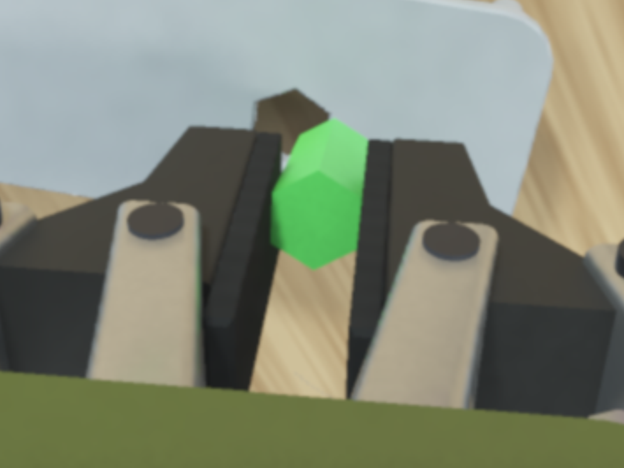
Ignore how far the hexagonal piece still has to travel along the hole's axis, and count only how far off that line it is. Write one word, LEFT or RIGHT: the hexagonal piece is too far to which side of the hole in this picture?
RIGHT
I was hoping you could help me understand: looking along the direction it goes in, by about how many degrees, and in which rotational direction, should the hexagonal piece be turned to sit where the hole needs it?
7° clockwise
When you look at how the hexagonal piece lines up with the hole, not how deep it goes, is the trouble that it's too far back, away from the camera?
No
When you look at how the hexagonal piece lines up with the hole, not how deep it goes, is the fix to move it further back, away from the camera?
Yes
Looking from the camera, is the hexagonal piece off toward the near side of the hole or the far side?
Near side
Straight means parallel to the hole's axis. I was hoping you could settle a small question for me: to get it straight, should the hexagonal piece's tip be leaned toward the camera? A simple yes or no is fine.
Yes
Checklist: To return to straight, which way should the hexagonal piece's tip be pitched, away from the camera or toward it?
The tip should be pitched 19° toward the camera.
